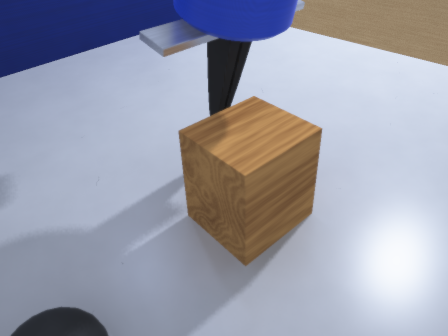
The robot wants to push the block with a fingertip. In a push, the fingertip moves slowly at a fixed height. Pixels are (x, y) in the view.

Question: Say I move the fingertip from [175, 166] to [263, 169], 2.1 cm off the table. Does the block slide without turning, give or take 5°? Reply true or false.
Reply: false
